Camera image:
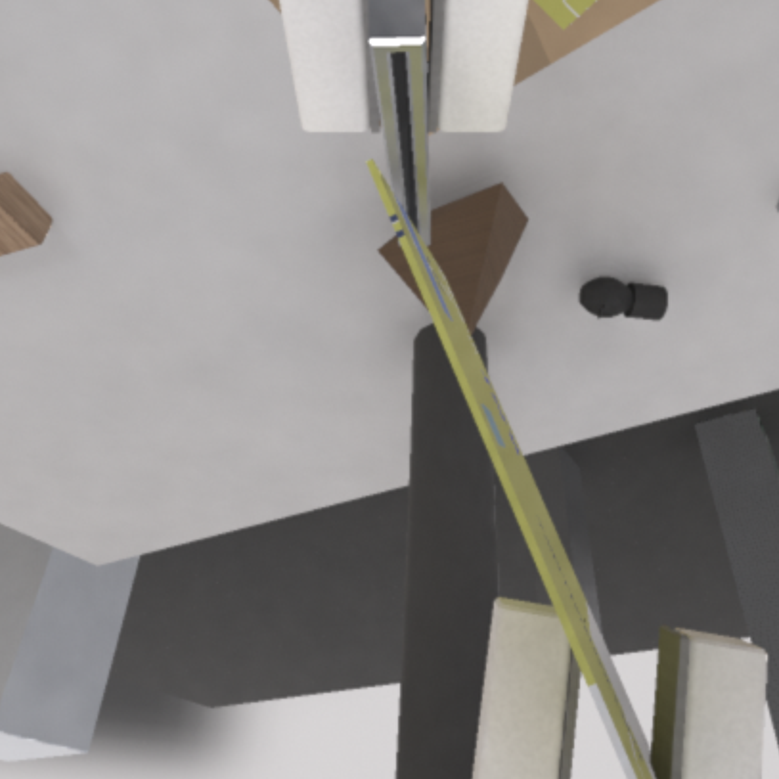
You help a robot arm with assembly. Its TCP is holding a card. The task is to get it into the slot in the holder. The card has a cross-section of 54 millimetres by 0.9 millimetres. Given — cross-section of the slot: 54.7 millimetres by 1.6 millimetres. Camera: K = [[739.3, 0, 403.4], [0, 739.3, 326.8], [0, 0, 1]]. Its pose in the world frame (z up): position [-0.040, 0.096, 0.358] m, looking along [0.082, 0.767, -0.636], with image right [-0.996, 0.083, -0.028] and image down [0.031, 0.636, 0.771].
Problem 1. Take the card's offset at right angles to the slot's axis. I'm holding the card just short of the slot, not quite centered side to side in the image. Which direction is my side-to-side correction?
Leftward.
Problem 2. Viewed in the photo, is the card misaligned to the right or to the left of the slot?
Right
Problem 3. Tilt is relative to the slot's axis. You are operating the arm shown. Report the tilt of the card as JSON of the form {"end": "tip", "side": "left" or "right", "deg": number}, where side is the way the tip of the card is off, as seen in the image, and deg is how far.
{"end": "tip", "side": "left", "deg": 20.9}
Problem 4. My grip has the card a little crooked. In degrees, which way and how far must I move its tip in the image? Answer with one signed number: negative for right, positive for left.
-20.9°
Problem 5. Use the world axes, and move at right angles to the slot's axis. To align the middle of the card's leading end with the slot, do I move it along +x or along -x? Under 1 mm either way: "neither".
neither
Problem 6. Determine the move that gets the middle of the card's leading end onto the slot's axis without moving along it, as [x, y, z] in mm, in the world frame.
[-0.3, -12.3, 5.8]
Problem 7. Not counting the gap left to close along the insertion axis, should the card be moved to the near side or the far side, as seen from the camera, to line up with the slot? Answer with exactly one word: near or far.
near
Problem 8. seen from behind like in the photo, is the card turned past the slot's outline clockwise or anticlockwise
anticlockwise
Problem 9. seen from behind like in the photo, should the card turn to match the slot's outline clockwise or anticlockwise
clockwise
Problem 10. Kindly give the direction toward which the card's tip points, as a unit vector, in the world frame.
[0.36, -0.39, -0.85]
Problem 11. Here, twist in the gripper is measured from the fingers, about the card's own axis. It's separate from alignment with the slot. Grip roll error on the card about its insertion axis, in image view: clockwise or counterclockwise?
counterclockwise
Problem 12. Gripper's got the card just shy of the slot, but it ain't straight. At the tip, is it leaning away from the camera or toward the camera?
Away
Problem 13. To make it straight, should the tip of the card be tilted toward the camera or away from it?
The tip should be tilted 2.2° toward the camera.
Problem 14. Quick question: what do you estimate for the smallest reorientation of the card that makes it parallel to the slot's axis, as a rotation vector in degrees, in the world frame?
[-1, 19, -9]
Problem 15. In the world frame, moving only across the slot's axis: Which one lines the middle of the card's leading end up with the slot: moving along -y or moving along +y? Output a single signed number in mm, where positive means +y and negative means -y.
-12.3
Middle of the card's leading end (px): [413, 230]
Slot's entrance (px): [408, 172]
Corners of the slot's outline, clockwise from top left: [390, 58], [406, 58], [419, 241], [409, 241]
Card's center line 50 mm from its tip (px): [546, 539]
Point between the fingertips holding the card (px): [624, 621]
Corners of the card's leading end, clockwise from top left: [368, 164], [374, 161], [443, 273], [439, 275]
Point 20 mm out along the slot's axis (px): [410, 309]
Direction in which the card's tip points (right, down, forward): [-0.36, -0.89, 0.27]
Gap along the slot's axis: 3.3 mm
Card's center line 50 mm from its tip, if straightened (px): [418, 564]
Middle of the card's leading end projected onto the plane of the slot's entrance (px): [413, 211]
